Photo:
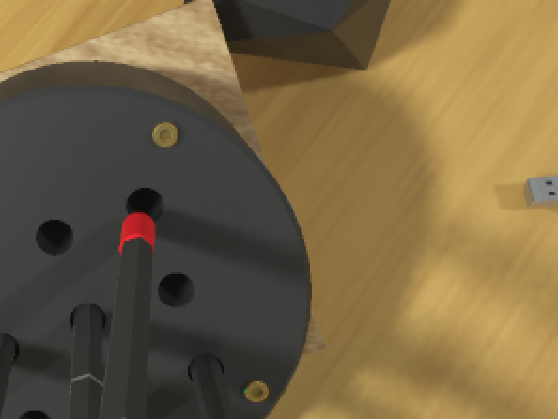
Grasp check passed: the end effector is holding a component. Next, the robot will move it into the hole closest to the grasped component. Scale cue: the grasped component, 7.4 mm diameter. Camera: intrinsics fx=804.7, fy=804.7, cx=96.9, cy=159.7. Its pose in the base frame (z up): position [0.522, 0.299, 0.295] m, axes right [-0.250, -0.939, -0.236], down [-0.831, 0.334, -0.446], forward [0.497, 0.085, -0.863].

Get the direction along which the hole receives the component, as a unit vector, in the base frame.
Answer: [0.69, 0.00, -0.73]
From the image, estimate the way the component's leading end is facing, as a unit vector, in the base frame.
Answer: [0.72, -0.11, -0.69]
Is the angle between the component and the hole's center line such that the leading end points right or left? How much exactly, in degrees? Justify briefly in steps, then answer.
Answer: Leading end at [138, 226]
50 mm back along its center line: [128, 344]
If it were straight, that would be at [153, 322]
The difference has a component of 28.8 px left
At about 5.9 px/mm, that's 28.8 / 5.9 = 4.9 mm
Its tail end leans asin(4.9 / 50) = 6° that way, so its leading end points right
Answer: right, 6°
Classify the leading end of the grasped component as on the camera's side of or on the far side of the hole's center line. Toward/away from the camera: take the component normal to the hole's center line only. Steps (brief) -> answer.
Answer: Leading end at [138, 226], hole at [145, 205]
Gap along the axis ≈ 6.2 mm
Pushed straight in, it lands at [137, 217]
Its miss has a component of 10.2 px away from the camera
Scale that way ≈ 4.04 px/mm
Offset = 10.2 / 4.04 = 2.5 mm
Answer: far side
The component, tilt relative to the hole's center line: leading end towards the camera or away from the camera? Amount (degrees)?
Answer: towards, 4°
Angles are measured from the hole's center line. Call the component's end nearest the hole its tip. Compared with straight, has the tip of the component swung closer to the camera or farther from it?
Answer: closer
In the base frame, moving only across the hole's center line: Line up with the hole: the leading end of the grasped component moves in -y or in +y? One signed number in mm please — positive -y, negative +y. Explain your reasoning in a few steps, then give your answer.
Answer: Move right ≈ 2.2 mm, along [-0.13, -0.98, -0.12]
Move away from the camera ≈ -2.5 mm, along [-0.72, 0.18, -0.68]
y: 2.2 × -0.98 + -2.5 × 0.18 = -2.6 mm
Answer: 2.6
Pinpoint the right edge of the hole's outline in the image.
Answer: [163, 202]
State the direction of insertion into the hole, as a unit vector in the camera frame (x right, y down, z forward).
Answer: [0.00, -0.25, 0.97]
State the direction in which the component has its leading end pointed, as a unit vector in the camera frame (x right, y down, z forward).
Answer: [0.08, -0.33, 0.94]
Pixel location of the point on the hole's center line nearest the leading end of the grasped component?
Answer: [146, 214]
